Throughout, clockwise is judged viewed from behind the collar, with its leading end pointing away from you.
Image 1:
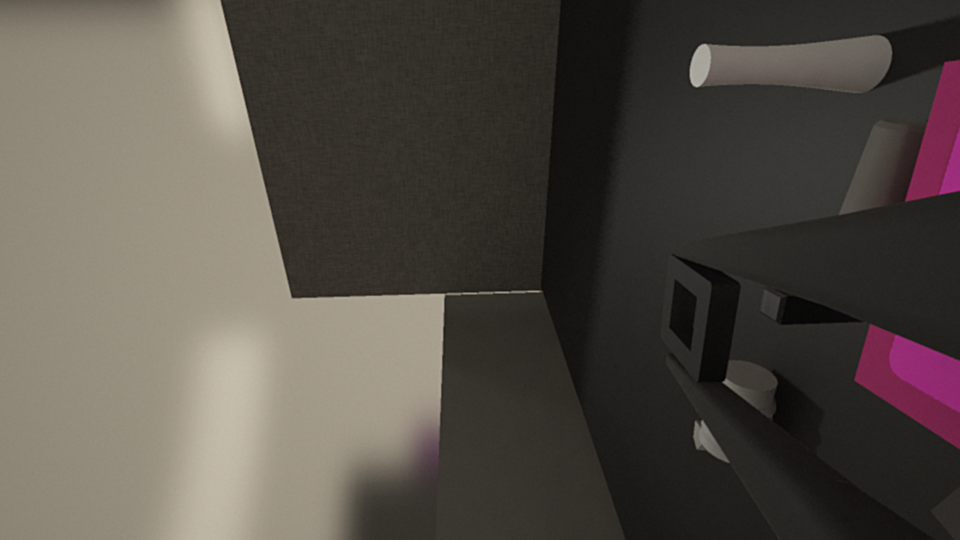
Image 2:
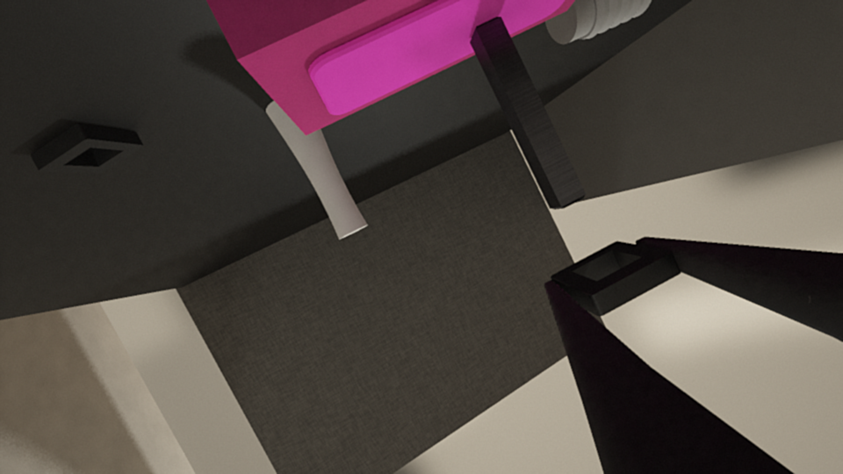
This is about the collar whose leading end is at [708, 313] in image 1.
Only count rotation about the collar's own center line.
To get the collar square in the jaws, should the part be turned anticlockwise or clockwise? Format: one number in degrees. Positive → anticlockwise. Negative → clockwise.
8
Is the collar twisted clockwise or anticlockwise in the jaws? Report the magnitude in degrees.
8° clockwise
